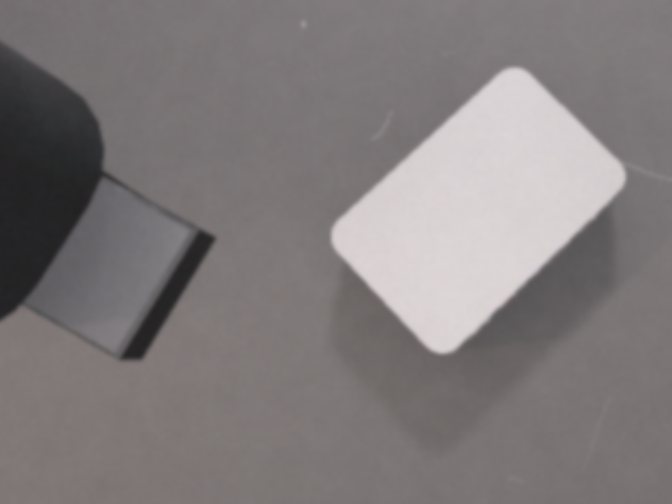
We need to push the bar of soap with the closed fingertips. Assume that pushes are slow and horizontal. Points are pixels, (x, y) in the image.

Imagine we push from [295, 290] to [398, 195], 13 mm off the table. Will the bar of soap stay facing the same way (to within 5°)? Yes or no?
No
